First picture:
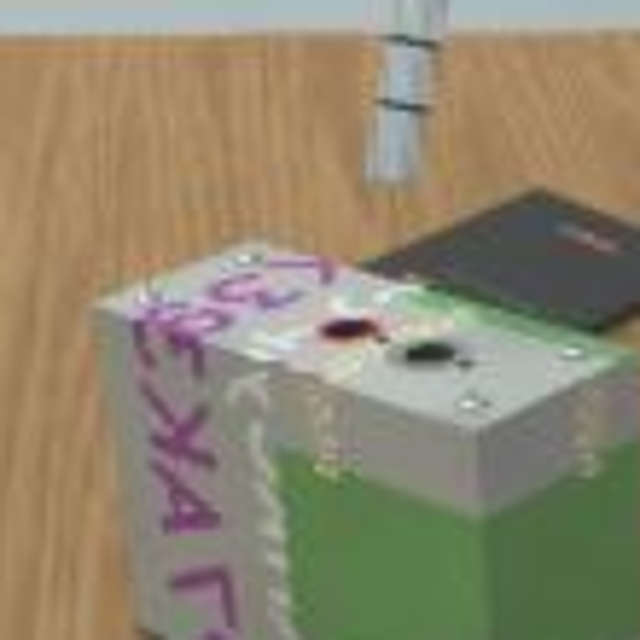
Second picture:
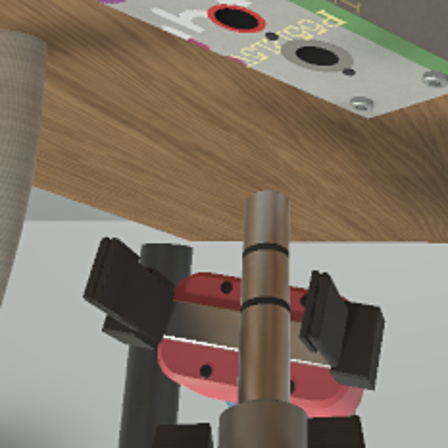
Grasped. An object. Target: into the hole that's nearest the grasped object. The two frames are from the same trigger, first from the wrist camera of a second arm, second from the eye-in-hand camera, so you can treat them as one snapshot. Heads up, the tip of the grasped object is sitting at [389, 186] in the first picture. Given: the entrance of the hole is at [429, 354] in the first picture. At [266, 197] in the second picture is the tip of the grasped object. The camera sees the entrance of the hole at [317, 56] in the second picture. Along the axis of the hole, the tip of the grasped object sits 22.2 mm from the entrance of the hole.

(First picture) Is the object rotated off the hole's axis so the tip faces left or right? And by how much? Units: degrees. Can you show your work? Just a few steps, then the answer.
Tip at [389, 186]
10 mm back along its center line: [404, 102]
If it were straight, that would be at [382, 104]
The difference has a component of 21.4 px right
At about 8.45 px/mm, that's 21.4 / 8.45 = 2.5 mm
Its tail end leans asin(2.5 / 10) = 14° that way, so its tip points left
Answer: left, 14 degrees
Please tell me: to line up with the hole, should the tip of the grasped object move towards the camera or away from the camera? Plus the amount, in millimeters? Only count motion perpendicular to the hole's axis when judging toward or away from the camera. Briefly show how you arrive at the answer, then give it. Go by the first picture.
The first picture: tip at [389, 186], hole at [429, 354]
The second picture: tip at [266, 197], hole at [317, 56]
Let g be the gap along the axis, d the offset away from the first picture's camera, and s the offset to the right in the first picture
s ≈ -3.4 mm
In the first picture it looks 20.4 mm out along the axis: 0.93 g + 0.38 d = 20.4
In the second picture it looks 20.9 mm out along the axis: 0.92 g - 0.39 d - 0.11 s = 20.9
Solving: g = 22.1 mm, d = -0.5 mm
Answer: away, 0.5 mm
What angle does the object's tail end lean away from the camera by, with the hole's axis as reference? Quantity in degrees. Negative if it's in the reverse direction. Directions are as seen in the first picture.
+16
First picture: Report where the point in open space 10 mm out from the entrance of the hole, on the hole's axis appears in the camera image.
[424, 278]
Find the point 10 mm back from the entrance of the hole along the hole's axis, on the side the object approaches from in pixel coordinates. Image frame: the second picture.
[304, 117]
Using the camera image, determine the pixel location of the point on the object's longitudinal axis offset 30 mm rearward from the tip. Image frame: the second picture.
[263, 418]
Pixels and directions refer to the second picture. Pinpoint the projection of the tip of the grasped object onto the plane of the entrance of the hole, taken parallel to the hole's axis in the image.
[296, 55]
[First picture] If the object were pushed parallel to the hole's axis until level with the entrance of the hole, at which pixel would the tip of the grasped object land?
[403, 358]
